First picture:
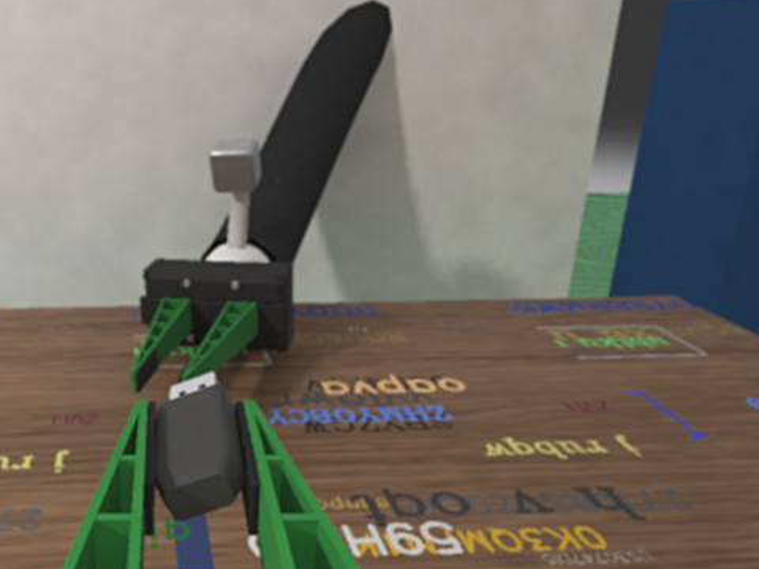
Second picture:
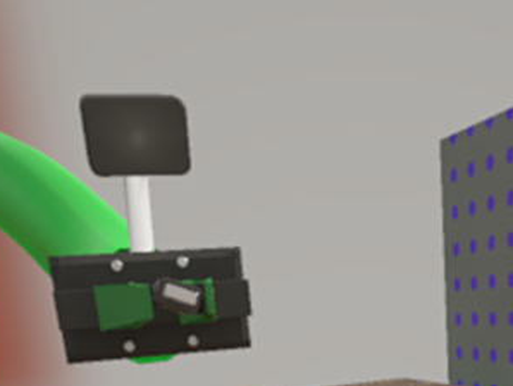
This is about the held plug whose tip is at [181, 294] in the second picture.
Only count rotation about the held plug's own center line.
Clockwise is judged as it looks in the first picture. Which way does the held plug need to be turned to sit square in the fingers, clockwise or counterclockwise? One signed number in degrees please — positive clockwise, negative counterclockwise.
22
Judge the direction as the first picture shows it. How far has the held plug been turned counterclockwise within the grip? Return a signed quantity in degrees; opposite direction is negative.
22
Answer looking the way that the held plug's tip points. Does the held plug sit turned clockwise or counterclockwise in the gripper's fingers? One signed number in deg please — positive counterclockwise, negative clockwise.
22
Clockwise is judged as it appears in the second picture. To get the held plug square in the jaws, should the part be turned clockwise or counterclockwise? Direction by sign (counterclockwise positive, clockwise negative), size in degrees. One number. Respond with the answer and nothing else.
22
